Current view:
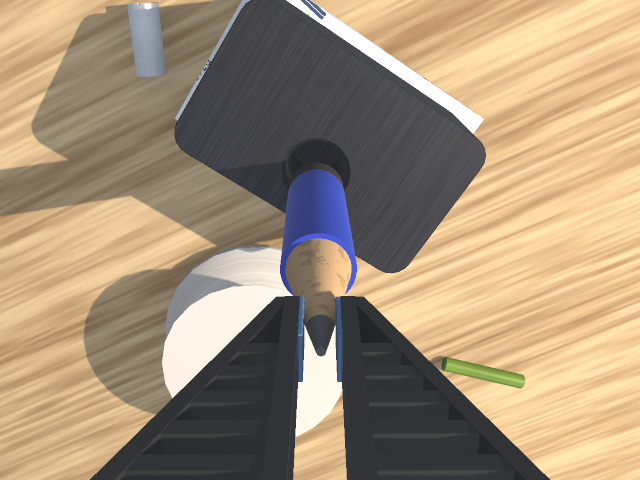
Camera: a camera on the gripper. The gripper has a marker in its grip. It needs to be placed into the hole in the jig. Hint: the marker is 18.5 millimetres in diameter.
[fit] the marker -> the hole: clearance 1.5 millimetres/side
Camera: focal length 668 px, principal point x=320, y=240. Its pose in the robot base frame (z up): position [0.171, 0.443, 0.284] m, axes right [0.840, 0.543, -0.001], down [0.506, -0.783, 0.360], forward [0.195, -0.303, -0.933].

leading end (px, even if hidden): x=315, y=188
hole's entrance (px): x=316, y=172
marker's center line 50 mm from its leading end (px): x=317, y=239
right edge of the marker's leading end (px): x=340, y=188
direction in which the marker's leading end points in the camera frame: [-0.01, -0.35, 0.94]
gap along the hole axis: 7.2 mm
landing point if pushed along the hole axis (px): x=316, y=182
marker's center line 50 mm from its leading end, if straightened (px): x=314, y=241
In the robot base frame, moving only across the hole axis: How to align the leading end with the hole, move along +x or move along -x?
-x
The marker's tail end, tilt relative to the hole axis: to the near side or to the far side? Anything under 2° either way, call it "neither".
neither
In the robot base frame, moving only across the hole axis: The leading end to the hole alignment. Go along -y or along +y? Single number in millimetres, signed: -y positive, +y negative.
-3.0
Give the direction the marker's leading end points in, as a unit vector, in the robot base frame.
[-0.01, -0.02, -1.00]
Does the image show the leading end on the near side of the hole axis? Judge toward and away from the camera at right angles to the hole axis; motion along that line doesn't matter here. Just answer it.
no
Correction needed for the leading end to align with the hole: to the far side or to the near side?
near side
